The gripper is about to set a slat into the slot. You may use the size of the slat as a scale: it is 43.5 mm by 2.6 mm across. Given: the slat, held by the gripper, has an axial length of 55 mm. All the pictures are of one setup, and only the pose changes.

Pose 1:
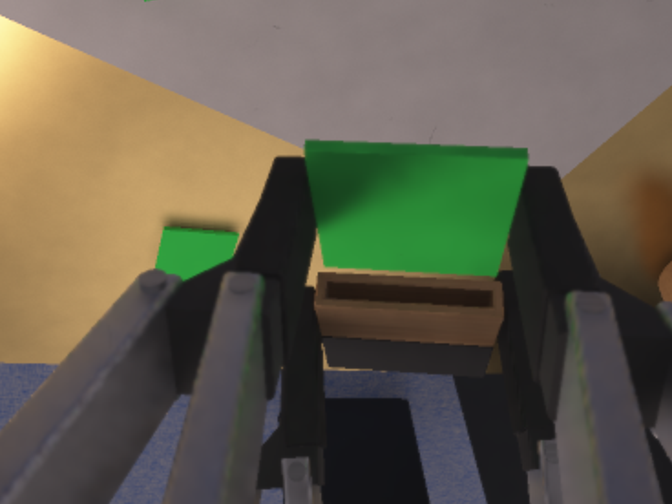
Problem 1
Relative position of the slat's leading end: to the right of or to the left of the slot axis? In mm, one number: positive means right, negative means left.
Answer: 0.0
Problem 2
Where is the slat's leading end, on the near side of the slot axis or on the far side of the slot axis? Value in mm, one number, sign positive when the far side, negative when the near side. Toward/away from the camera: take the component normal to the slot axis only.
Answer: 0.0
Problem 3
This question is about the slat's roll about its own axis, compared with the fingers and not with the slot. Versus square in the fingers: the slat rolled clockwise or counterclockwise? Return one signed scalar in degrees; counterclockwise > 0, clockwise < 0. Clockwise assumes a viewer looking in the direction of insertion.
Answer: 0
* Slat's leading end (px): [409, 267]
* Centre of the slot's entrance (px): [408, 293]
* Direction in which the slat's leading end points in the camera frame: [0.05, 0.63, 0.78]

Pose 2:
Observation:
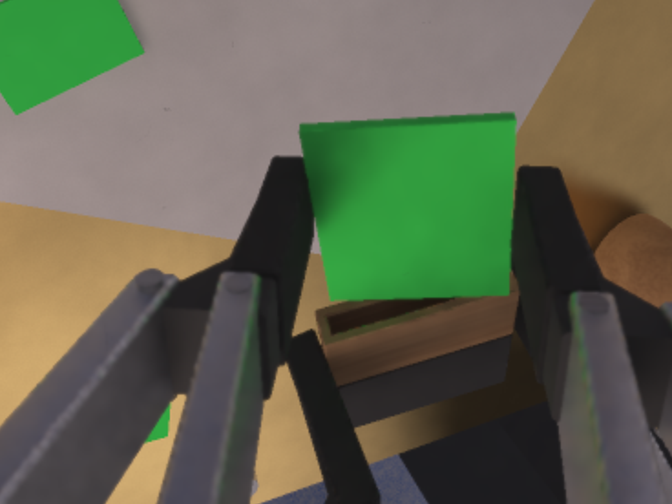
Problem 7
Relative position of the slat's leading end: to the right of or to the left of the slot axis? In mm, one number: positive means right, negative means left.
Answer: 0.2
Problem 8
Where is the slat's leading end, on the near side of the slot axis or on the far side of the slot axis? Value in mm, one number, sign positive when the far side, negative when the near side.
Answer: -0.4
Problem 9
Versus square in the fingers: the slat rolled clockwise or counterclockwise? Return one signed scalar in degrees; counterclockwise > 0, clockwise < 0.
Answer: 3
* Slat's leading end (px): [418, 294]
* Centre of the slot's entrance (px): [417, 299]
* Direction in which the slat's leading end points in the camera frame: [0.11, 0.81, 0.58]

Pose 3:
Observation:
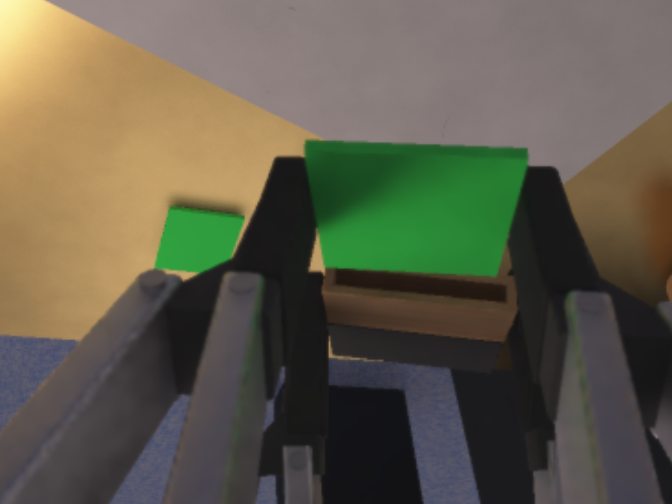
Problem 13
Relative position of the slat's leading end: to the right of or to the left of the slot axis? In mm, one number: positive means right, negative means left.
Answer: -3.0
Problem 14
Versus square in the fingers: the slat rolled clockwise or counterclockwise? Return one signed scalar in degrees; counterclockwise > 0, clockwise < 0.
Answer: 0
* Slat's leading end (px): [409, 267]
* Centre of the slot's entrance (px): [419, 284]
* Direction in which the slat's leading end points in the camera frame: [0.05, 0.63, 0.78]

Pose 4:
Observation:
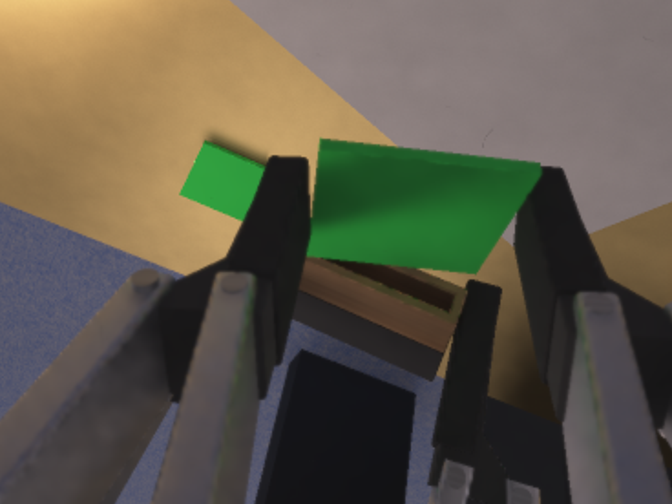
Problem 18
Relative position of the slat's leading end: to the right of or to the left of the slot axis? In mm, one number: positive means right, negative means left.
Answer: 5.5
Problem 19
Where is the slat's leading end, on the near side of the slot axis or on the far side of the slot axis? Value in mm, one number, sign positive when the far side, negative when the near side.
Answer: 1.0
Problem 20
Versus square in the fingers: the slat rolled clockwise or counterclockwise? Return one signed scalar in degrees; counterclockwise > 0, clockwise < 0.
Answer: 0
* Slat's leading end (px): [391, 260]
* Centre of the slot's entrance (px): [369, 267]
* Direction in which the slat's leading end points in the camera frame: [-0.08, 0.58, 0.81]

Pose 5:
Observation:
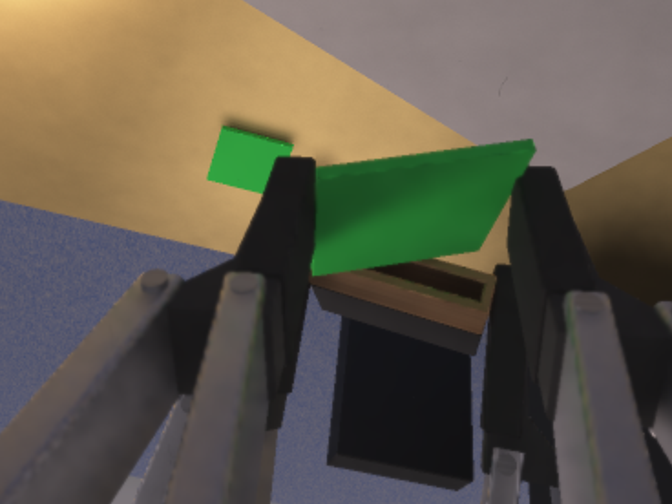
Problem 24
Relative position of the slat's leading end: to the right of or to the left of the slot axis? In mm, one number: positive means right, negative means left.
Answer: 0.4
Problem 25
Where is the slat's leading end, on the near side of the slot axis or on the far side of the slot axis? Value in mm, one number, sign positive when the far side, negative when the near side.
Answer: 1.0
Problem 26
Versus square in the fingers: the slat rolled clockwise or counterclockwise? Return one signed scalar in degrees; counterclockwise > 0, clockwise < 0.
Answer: 14
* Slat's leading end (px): [396, 258]
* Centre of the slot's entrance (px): [395, 266]
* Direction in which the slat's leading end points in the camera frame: [-0.05, 0.57, 0.82]

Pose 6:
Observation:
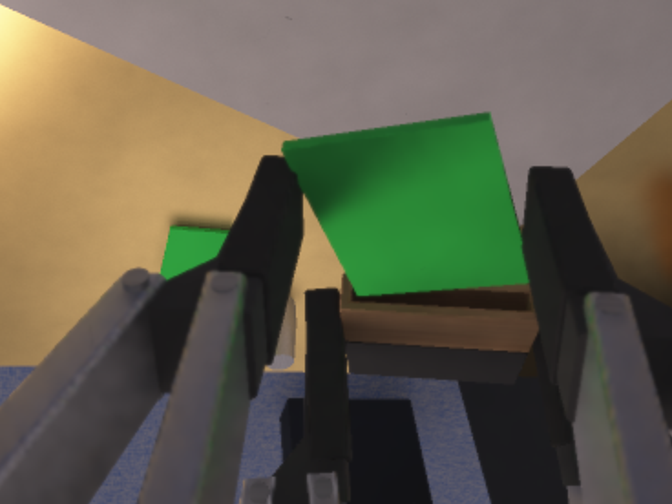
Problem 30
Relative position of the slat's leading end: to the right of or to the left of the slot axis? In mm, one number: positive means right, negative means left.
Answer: 0.3
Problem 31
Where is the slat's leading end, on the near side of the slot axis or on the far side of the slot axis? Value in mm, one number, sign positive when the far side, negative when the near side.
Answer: -0.3
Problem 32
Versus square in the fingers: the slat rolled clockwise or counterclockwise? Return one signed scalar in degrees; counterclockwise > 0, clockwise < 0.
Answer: -1
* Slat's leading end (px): [442, 285]
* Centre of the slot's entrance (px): [440, 296]
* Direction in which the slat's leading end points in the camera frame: [0.30, 0.74, 0.60]

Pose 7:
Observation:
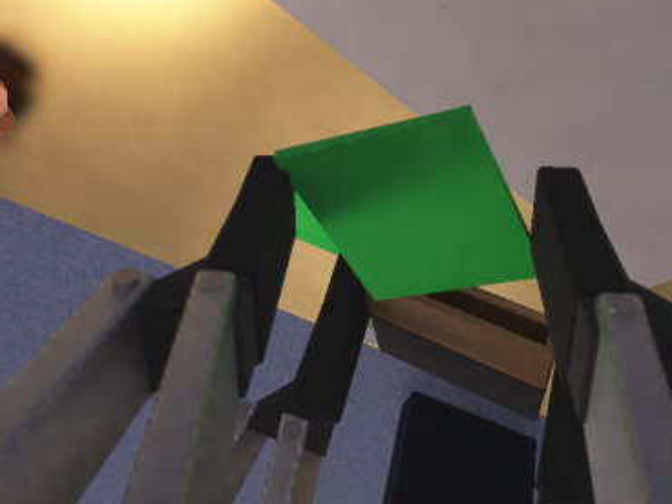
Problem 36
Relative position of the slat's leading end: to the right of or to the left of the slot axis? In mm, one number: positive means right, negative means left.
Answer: -0.3
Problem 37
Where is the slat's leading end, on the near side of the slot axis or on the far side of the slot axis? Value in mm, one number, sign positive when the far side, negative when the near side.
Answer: 0.1
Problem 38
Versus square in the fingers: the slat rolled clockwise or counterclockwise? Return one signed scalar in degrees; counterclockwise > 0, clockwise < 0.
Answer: -2
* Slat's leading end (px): [457, 285]
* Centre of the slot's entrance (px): [458, 299]
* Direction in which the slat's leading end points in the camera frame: [0.42, 0.72, 0.55]

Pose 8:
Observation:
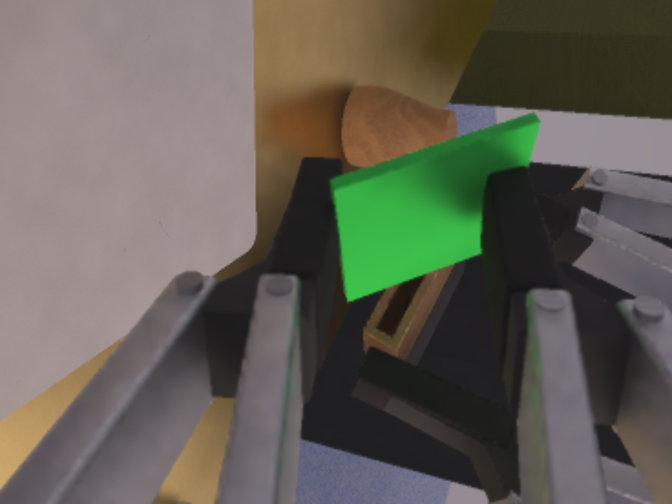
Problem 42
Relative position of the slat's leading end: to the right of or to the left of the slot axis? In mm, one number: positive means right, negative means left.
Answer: 1.0
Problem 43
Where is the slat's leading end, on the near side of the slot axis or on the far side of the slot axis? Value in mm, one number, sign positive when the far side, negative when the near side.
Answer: -7.7
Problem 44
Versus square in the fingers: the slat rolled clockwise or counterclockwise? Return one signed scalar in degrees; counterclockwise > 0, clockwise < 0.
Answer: 24
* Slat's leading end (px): [426, 268]
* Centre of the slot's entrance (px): [423, 258]
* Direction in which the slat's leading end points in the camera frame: [0.05, 0.63, 0.77]
